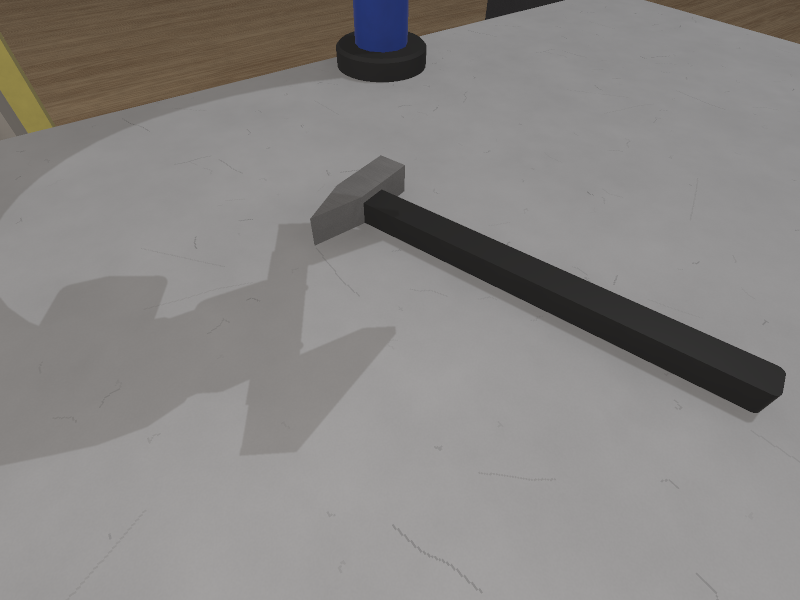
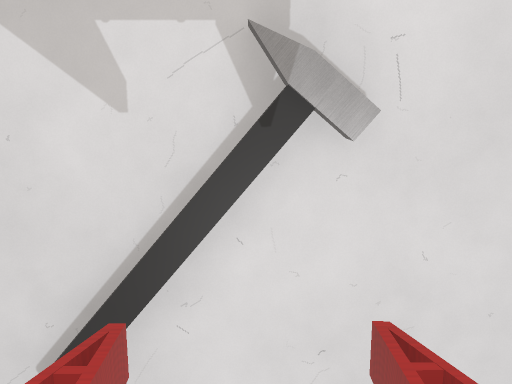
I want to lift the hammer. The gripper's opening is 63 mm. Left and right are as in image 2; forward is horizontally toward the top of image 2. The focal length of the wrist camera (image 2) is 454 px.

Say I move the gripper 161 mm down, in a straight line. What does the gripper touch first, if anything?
The hammer

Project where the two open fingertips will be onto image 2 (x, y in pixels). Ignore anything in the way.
(197, 208) and (300, 208)

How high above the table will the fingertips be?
-20 mm

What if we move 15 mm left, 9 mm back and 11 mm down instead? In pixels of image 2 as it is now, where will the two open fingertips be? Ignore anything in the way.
(88, 359) and (307, 357)

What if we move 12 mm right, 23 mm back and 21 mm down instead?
(186, 381) and (386, 379)

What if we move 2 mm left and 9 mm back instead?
(119, 381) and (360, 378)
